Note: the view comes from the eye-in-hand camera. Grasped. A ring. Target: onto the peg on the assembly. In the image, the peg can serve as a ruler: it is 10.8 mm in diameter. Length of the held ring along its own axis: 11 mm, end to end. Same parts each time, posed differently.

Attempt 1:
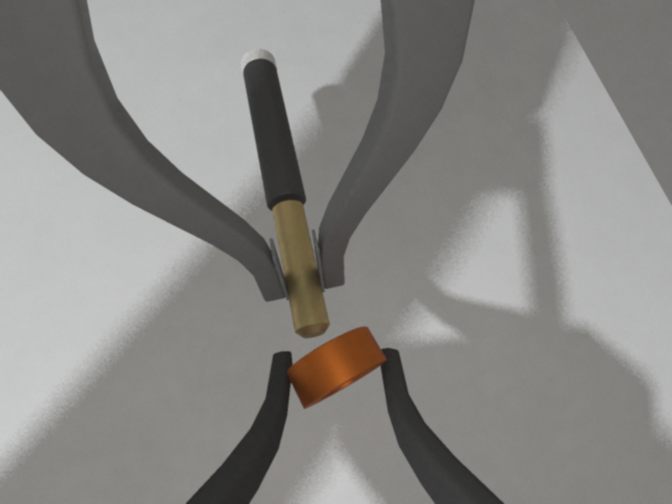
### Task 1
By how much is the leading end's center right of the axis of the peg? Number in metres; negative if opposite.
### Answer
0.003
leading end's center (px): (327, 349)
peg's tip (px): (313, 335)
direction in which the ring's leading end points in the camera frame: [-0.48, -0.81, 0.34]

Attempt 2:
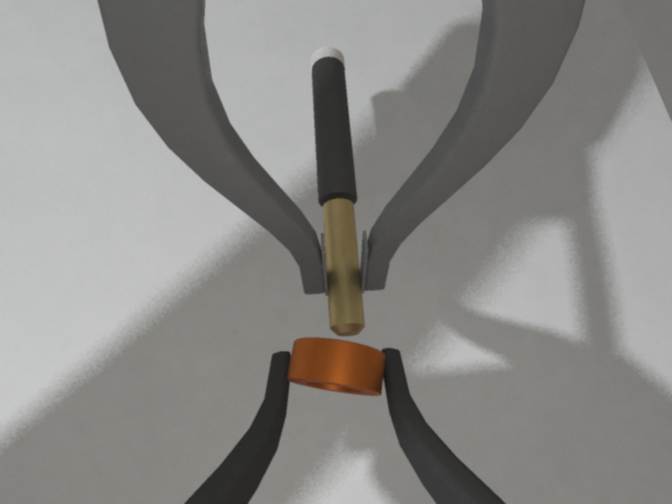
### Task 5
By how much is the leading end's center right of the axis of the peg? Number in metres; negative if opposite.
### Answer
-0.003
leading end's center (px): (339, 348)
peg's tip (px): (347, 334)
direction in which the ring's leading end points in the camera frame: [0.15, -0.90, 0.40]

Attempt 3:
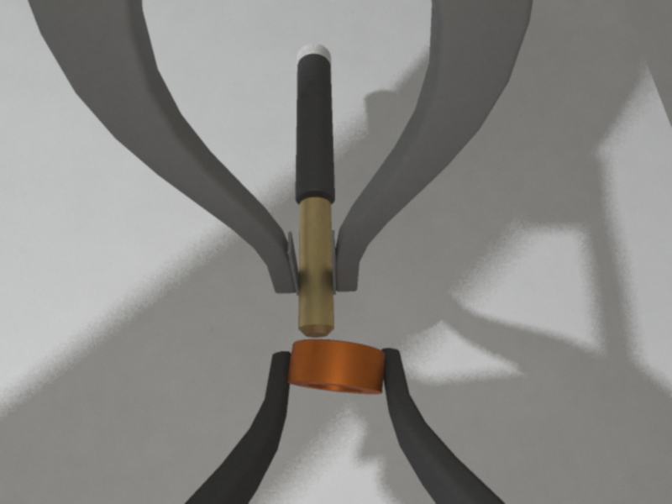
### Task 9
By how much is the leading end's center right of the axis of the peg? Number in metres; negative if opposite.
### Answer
0.006
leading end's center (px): (338, 348)
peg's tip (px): (316, 335)
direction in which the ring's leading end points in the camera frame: [0.11, -0.91, 0.39]

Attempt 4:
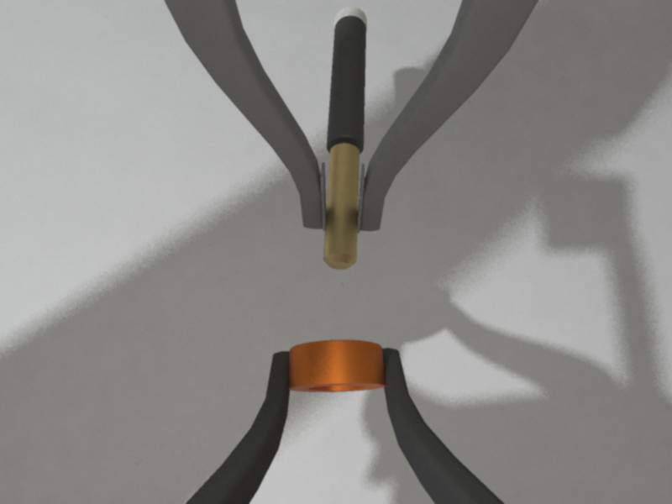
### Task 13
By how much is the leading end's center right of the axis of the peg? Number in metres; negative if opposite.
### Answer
0.000
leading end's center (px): (335, 348)
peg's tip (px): (339, 265)
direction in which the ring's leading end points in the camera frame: [-0.03, -0.91, 0.40]

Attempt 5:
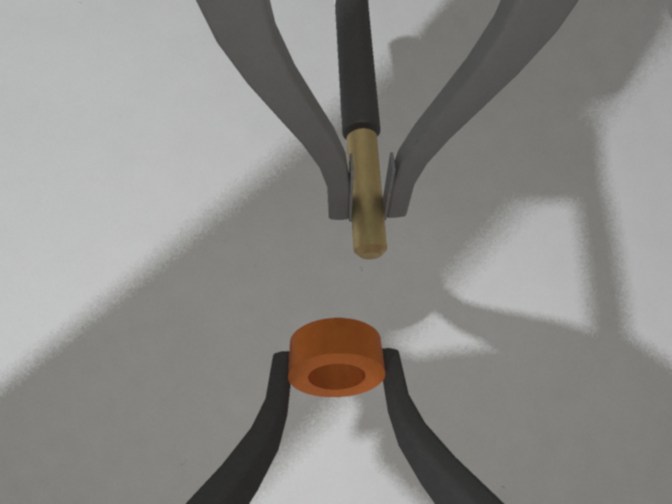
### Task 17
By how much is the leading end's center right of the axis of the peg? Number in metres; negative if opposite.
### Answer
-0.012
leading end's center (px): (335, 342)
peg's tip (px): (370, 256)
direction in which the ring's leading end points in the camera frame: [-0.04, -0.73, 0.68]

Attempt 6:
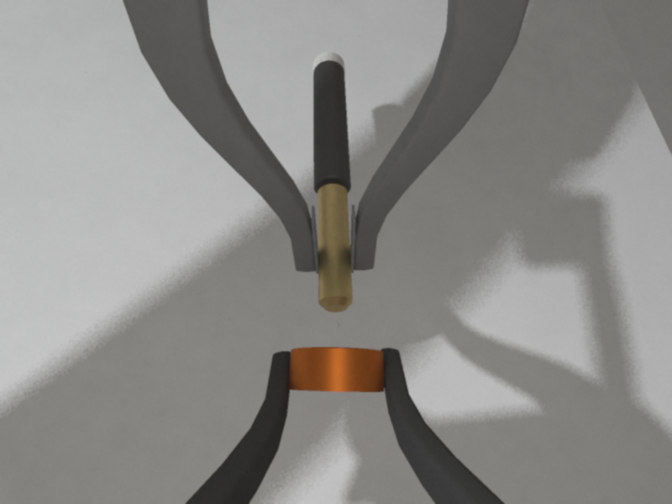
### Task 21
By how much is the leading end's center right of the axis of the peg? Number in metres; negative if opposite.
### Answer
0.000
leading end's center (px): (336, 350)
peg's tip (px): (335, 308)
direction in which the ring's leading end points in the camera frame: [0.02, -0.95, 0.31]
